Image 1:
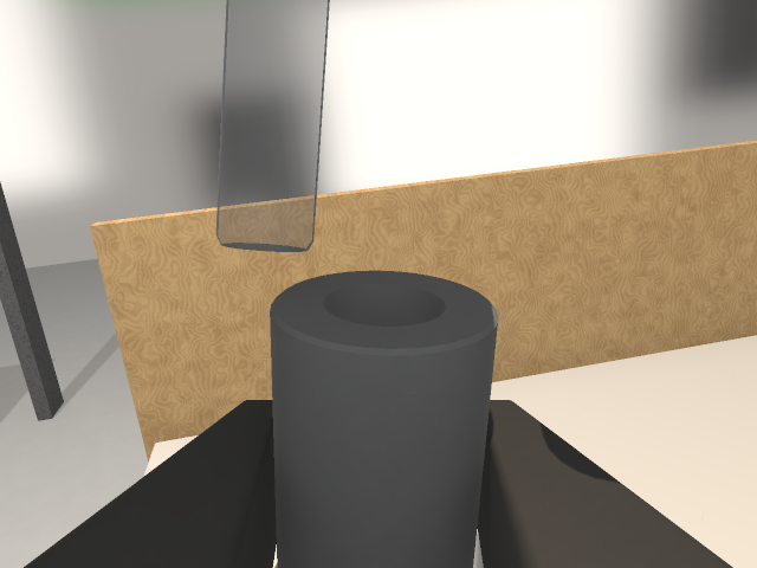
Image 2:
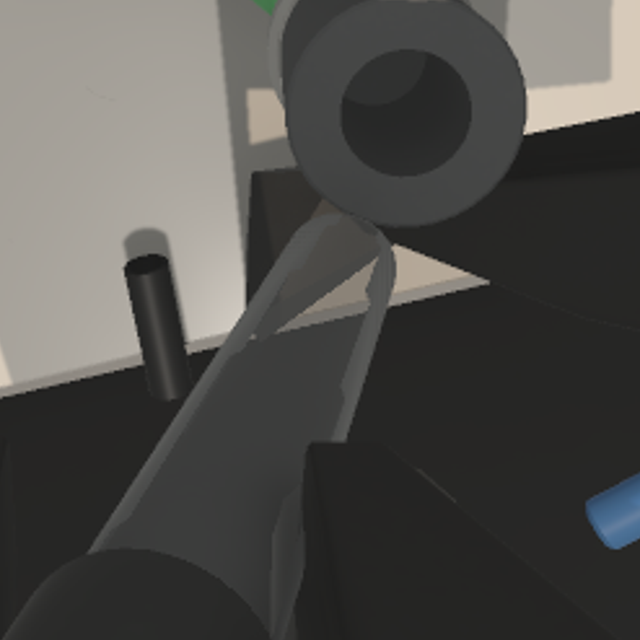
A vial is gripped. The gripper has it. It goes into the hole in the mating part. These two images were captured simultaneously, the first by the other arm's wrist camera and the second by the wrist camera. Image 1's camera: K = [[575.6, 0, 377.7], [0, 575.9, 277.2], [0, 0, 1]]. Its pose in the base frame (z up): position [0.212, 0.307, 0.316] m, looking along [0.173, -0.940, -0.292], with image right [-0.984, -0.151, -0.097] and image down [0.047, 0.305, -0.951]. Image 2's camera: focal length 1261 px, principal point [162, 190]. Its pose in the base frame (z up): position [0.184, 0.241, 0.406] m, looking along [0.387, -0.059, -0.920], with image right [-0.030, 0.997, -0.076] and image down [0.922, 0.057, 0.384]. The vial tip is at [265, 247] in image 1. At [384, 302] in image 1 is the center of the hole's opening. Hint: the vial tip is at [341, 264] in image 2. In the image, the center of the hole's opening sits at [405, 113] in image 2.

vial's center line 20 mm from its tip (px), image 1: [276, 49]
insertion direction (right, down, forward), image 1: [-0.03, 0.95, 0.31]
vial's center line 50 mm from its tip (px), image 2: [216, 528]
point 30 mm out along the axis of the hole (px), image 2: [454, 205]
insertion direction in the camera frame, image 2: [0.08, -0.26, 0.96]
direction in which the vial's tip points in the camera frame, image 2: [0.26, -0.23, 0.94]
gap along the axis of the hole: 3.3 mm
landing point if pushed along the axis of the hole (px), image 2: [339, 253]
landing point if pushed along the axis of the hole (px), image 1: [266, 276]
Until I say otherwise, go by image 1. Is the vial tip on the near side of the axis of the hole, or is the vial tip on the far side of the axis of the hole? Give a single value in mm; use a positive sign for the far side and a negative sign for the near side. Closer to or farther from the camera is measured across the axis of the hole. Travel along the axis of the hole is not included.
8.0
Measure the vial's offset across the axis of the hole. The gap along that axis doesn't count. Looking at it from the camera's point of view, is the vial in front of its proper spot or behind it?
behind
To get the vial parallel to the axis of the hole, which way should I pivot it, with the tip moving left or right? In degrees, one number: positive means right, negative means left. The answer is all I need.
4
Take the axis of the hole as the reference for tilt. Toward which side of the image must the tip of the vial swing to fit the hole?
Right
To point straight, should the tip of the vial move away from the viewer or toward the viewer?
away
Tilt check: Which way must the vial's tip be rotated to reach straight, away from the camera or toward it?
The tip must be rotated 10° away from the camera.
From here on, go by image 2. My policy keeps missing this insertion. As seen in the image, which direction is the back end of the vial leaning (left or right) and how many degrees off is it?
Left, 10 degrees
